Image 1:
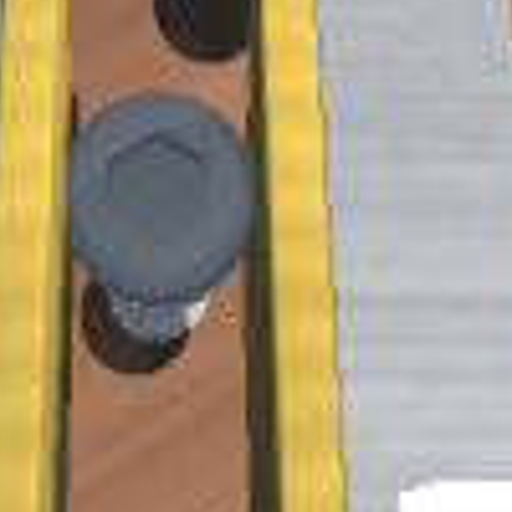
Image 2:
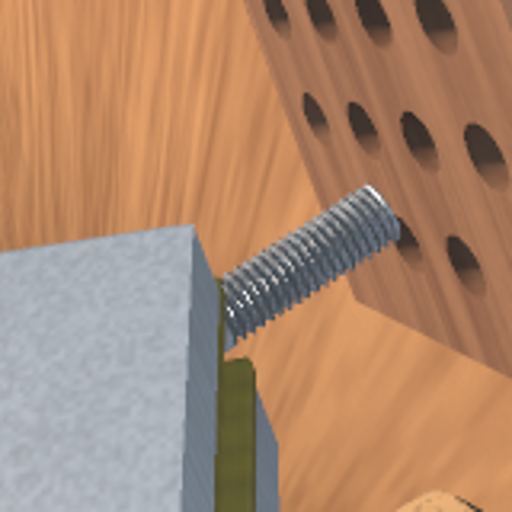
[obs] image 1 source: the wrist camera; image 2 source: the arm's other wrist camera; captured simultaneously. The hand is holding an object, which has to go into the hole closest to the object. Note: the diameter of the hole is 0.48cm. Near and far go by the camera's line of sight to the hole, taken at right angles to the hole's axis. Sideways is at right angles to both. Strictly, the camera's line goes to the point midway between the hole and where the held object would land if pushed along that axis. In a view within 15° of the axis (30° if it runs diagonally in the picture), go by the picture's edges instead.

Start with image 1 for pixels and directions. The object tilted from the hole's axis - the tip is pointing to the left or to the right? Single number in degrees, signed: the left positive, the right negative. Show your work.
Tip at (158, 288)
20 mm back along its center line: (158, 209)
If it were straight, that would be at (235, 200)
The difference has a component of 76.9 px to the left
At about 30.15 px/mm, that's 76.9 / 30.15 = 2.6 mm
Its rear end leans asin(2.6 / 20) = 7° that way, so its tip points to the right
Answer: -7
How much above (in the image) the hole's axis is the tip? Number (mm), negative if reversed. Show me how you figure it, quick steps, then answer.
Tip at (158, 288), hole at (135, 315)
Gap along the axis ≈ 7.8 mm
Pushed straight in, it lands at (134, 315)
Its miss has a component of 0.4 px toward the bottom of the picture
Scale that way ≈ 25.43 px/mm
Offset = 0.4 / 25.43 = 0.0 mm
Answer: 0.0
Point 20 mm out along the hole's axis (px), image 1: (204, 237)
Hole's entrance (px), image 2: (486, 157)
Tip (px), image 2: (383, 210)
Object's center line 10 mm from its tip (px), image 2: (246, 298)
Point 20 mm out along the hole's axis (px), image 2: (208, 298)
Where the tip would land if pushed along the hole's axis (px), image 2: (486, 158)
